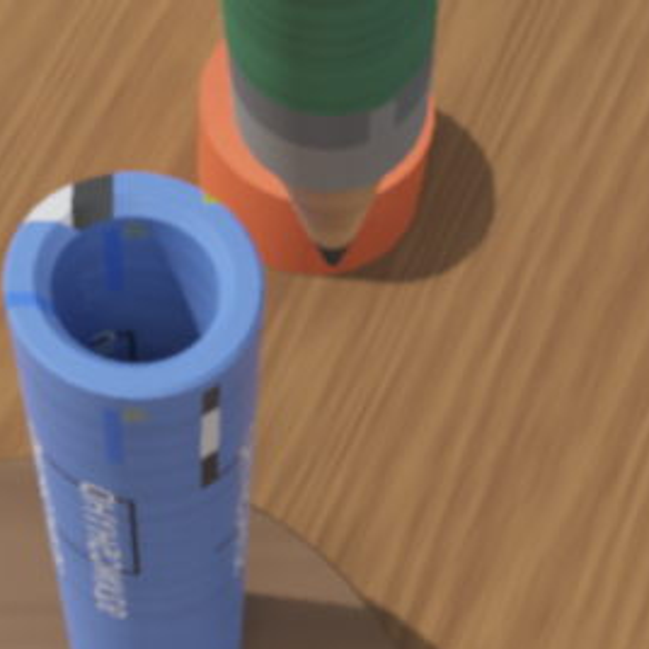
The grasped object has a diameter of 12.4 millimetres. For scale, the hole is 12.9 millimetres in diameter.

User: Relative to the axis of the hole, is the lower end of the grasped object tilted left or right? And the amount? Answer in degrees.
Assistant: 5° right
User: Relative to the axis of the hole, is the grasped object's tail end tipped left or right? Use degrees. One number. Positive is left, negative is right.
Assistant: 5
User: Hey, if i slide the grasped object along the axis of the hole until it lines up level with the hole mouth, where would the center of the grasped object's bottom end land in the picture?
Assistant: [331, 269]
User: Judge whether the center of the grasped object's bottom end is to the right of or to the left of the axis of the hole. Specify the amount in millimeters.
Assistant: 14.8 mm right
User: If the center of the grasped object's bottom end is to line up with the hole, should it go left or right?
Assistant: left
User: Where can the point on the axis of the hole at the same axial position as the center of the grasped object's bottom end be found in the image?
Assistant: [134, 268]
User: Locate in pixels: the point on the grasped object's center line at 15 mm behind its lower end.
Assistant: [331, 135]
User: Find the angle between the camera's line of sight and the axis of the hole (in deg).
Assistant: 37
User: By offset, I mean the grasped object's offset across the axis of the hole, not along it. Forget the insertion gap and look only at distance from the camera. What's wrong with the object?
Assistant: Too far from the camera.
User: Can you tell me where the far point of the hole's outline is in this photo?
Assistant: [139, 206]
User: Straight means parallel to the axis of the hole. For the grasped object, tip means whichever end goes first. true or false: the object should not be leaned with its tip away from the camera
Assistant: true
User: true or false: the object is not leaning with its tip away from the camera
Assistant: false
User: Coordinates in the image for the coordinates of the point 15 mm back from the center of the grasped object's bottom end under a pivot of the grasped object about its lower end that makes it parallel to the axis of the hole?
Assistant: [353, 106]
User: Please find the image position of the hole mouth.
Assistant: [135, 279]
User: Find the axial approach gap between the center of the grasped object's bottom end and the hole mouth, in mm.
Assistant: 1.2
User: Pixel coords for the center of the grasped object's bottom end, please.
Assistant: [332, 259]
